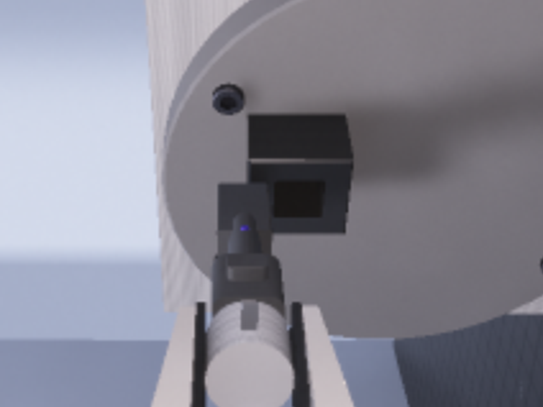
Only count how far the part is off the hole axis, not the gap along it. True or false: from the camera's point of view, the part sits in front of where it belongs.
True
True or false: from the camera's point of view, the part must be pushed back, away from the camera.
True
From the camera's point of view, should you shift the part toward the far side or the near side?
The far side
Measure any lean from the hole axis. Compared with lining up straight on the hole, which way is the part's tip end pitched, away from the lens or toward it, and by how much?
Away from the lens, 13°
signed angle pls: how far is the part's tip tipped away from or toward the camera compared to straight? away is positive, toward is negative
+13°
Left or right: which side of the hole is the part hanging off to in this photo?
left
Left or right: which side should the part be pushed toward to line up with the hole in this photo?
right
